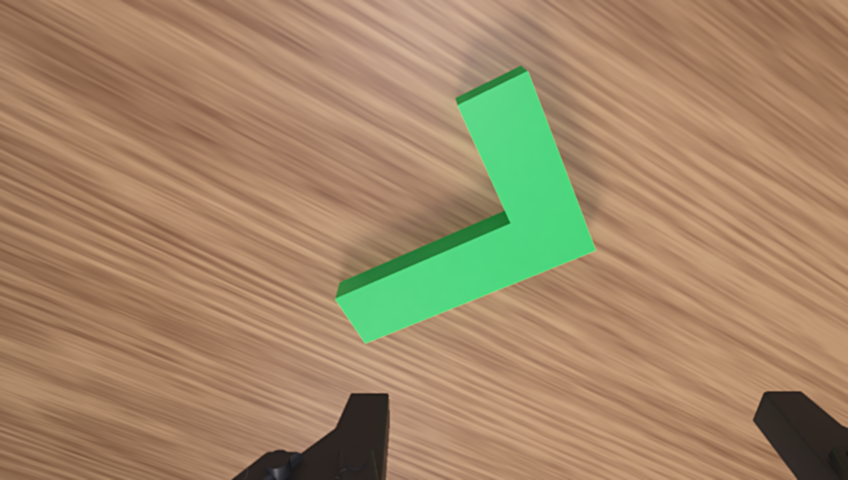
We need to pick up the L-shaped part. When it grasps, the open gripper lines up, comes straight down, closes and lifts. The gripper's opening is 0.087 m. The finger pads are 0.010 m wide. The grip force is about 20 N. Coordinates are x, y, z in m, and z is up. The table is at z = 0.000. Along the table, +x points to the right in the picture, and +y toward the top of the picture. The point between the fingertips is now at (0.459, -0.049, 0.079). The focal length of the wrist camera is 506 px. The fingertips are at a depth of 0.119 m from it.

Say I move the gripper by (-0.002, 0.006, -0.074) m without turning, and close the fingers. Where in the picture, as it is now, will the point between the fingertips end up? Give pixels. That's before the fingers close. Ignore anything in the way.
(515, 242)

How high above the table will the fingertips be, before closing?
0.006 m

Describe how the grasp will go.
It's held firmly, and lifts cleanly.
